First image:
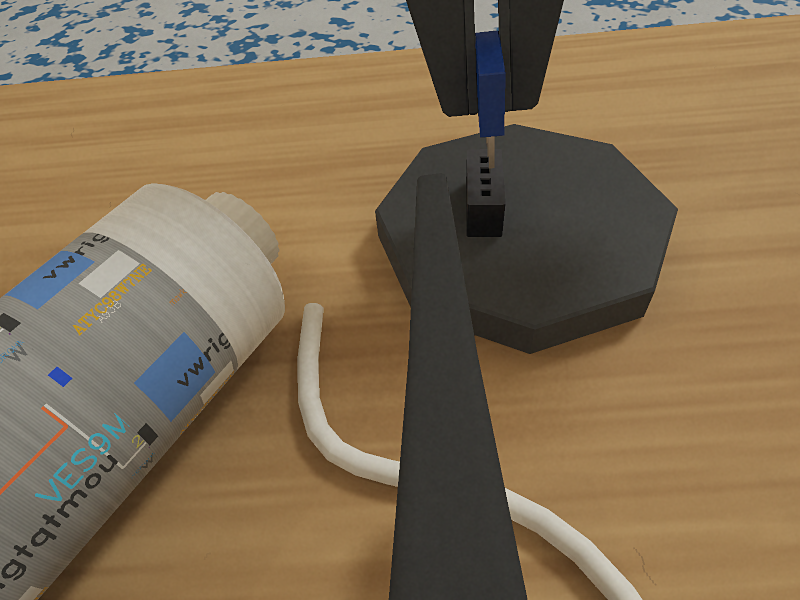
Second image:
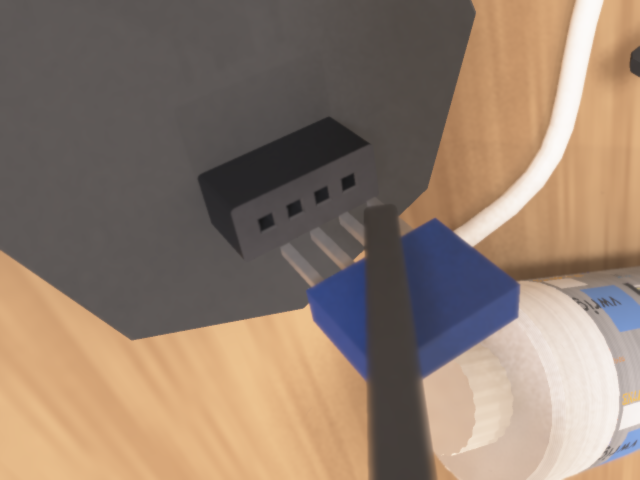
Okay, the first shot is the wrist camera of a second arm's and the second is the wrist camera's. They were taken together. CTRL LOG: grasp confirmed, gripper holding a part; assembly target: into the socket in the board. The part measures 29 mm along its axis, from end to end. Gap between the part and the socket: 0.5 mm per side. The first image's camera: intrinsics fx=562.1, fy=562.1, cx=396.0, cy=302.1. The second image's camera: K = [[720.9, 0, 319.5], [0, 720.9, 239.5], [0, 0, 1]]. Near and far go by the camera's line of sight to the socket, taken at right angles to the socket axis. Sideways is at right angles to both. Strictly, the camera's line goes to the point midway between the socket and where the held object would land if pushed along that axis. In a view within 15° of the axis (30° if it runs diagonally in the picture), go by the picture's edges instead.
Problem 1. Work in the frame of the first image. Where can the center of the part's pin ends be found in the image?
[489, 149]

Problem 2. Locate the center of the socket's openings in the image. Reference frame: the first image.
[485, 175]

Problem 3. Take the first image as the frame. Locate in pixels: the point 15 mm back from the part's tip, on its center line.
[489, 101]

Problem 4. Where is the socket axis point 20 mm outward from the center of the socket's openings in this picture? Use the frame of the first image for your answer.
[489, 114]

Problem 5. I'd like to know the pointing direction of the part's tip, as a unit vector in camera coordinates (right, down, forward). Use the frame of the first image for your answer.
[0.13, 0.63, 0.76]

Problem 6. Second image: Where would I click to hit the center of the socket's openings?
[309, 202]

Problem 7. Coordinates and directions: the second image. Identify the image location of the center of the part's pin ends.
[329, 225]

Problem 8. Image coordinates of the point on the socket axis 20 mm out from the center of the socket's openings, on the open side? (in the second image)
[383, 266]

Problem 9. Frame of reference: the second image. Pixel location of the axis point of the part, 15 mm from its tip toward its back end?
[389, 282]

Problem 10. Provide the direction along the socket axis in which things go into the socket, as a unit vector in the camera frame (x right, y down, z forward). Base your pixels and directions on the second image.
[-0.52, -0.48, 0.71]

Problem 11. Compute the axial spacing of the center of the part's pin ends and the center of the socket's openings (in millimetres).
8.0 mm

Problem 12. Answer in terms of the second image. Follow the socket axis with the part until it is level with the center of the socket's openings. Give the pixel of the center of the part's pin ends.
[302, 201]

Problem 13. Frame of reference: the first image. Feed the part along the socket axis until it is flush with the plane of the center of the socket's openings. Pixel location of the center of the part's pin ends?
[488, 173]

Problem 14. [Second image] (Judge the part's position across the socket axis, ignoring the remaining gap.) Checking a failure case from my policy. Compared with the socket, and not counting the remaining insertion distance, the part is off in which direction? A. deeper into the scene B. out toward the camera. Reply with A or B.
B

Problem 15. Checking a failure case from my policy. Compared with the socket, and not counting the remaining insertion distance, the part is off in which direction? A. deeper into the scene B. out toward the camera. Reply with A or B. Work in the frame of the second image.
B

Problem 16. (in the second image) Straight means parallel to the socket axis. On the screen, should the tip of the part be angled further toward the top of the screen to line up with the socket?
No

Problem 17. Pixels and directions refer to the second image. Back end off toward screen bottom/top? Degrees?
Toward screen bottom, 2°

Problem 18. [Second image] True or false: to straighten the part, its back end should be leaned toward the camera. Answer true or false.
true

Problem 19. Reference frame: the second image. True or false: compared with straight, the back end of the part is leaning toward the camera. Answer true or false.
false

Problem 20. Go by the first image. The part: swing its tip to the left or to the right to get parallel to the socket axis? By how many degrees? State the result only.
left, 3°

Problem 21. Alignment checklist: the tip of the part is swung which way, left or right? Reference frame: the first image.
right
